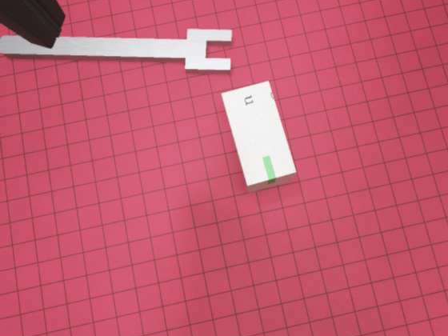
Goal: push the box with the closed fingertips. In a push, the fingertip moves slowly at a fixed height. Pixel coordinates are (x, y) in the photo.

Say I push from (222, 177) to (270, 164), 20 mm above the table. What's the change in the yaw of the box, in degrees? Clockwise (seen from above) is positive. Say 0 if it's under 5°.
-37
